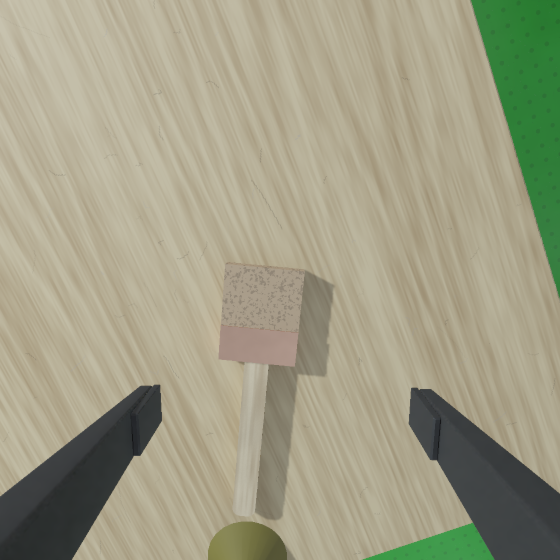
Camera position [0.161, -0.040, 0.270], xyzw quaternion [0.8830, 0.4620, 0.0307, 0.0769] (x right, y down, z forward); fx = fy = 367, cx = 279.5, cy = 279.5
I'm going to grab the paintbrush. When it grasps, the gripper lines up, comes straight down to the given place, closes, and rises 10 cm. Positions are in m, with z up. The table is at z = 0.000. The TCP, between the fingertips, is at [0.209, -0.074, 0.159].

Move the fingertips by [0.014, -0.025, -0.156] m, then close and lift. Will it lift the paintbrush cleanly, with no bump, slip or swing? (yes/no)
yes

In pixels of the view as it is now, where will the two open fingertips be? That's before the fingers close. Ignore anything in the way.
[215, 332] and [321, 333]
